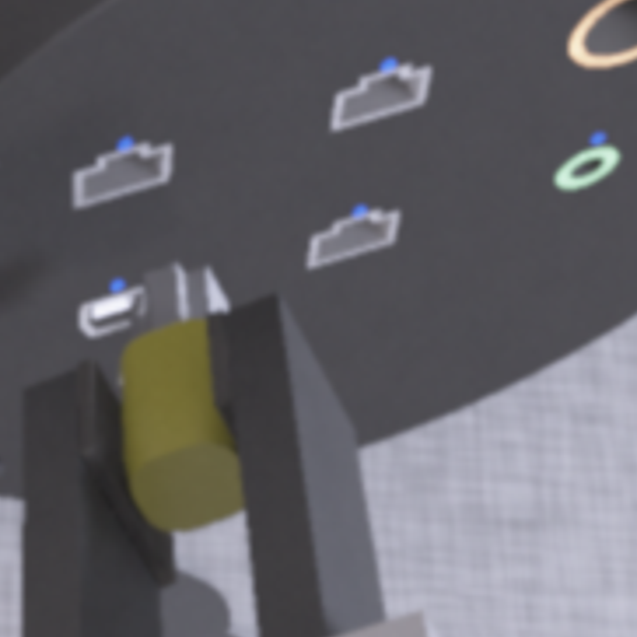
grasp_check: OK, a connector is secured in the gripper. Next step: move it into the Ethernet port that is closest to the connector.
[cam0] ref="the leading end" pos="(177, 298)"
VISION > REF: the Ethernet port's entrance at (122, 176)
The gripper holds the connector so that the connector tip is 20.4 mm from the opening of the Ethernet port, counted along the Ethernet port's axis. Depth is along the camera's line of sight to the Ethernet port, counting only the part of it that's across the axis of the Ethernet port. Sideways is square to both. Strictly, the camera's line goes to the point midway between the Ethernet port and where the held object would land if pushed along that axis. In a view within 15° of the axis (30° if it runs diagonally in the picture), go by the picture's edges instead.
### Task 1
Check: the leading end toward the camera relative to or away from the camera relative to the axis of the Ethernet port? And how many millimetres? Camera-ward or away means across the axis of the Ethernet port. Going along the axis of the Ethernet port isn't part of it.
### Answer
away, 1 mm

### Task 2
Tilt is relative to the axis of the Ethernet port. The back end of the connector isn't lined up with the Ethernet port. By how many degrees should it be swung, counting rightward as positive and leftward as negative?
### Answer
+11°

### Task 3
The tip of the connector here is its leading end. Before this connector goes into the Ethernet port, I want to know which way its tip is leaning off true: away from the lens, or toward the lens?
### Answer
Away from the lens

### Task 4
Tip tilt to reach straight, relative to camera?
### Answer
31° toward the camera.

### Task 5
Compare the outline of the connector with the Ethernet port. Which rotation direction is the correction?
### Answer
Clockwise

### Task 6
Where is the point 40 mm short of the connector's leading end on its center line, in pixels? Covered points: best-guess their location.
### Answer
(191, 482)

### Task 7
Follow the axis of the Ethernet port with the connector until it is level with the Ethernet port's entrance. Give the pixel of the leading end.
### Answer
(122, 179)

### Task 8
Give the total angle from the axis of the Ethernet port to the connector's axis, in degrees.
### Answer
33°
